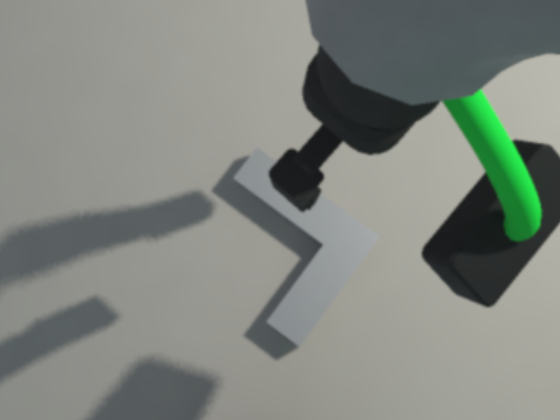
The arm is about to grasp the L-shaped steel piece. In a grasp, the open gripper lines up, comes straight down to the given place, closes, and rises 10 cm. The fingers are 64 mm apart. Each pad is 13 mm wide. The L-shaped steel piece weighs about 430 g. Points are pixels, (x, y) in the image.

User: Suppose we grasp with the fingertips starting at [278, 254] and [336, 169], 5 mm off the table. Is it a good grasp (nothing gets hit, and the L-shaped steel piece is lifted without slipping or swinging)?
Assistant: Yes
